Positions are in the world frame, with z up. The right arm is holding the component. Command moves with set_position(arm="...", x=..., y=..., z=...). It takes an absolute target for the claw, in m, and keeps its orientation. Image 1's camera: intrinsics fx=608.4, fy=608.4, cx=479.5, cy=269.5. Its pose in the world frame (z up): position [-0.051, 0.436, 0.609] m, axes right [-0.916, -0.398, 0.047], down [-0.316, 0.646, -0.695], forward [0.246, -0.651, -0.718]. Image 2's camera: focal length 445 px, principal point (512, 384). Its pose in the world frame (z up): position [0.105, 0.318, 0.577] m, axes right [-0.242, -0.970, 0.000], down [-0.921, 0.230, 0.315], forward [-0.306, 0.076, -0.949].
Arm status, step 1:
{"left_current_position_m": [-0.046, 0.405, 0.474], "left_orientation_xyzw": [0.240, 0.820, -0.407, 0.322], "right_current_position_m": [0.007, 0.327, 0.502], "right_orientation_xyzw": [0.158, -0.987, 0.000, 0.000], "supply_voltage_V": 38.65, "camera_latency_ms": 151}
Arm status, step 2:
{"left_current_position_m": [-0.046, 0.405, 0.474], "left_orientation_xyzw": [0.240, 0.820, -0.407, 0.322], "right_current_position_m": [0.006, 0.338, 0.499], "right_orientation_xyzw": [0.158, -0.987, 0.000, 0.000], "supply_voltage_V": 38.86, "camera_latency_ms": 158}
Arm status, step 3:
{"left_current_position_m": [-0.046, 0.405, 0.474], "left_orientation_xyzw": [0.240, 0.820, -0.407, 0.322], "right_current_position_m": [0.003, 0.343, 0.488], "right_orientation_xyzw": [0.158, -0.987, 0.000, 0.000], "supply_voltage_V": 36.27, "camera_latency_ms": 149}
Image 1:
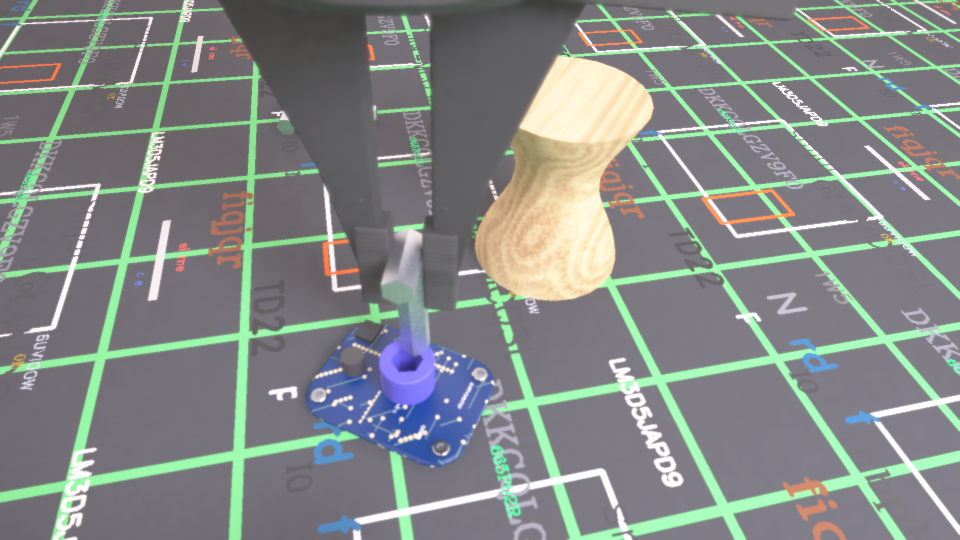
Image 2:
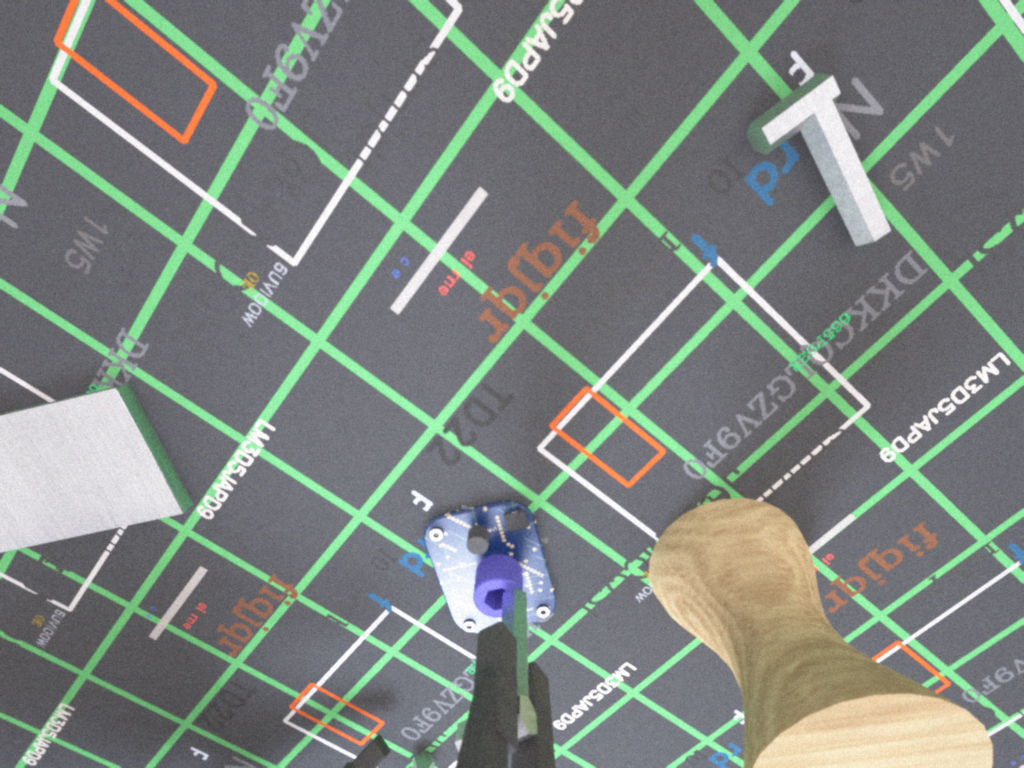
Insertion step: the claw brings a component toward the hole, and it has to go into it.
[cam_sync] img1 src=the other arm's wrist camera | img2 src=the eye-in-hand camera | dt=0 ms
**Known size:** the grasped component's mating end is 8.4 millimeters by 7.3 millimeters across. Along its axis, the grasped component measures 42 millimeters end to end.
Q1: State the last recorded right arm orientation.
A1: [0.158, -0.987, 0.000, 0.000]
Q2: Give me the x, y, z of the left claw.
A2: [-0.046, 0.405, 0.474]
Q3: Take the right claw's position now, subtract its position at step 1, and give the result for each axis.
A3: [-0.004, 0.016, -0.014]
